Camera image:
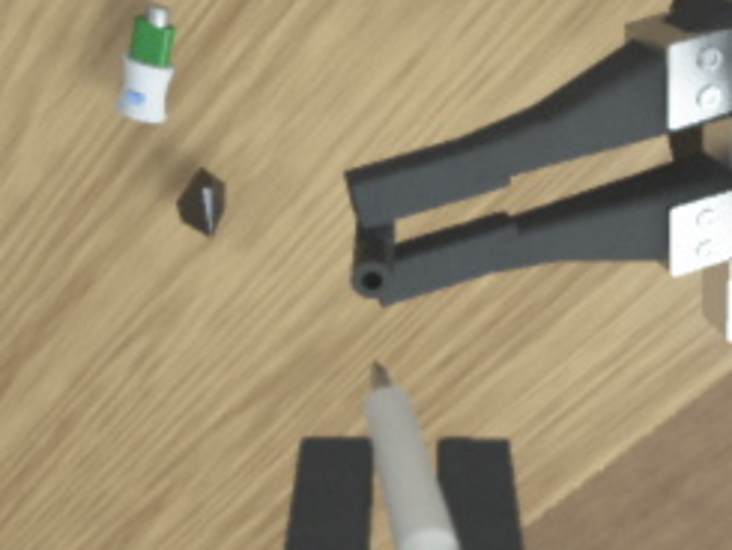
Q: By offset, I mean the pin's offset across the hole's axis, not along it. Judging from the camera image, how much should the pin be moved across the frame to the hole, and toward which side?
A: 1 mm toward the left

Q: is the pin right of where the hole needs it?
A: yes

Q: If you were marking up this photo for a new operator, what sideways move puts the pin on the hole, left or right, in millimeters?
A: Left, 1 mm

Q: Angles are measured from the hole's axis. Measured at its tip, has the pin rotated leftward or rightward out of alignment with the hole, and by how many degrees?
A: Leftward, 9°

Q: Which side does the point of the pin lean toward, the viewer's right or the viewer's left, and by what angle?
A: The viewer's left, 9°

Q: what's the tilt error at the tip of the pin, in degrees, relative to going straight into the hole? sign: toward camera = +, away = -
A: -9°
